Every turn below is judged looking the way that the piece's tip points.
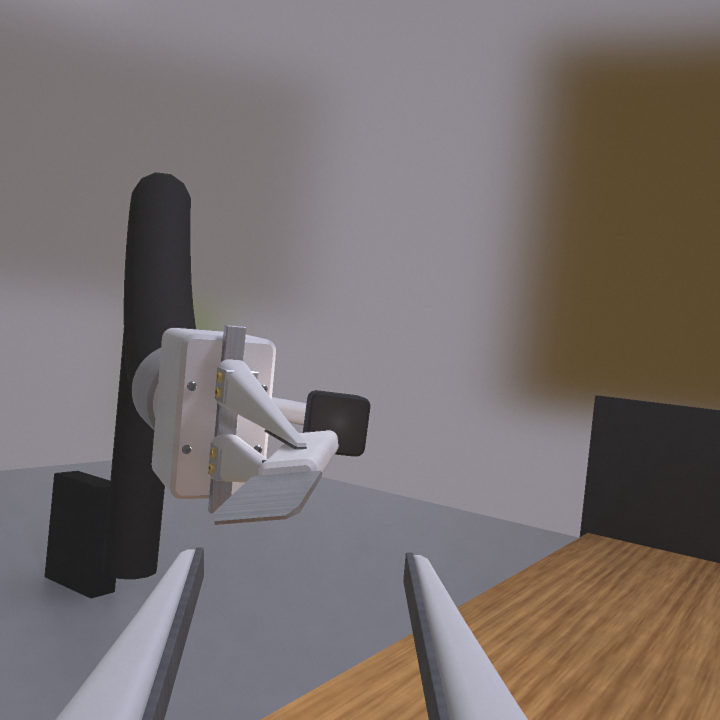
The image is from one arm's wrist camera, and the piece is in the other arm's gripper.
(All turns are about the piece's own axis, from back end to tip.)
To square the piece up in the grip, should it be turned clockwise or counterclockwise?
counterclockwise
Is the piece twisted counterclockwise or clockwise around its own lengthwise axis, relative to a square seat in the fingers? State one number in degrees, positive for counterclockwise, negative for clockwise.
-12
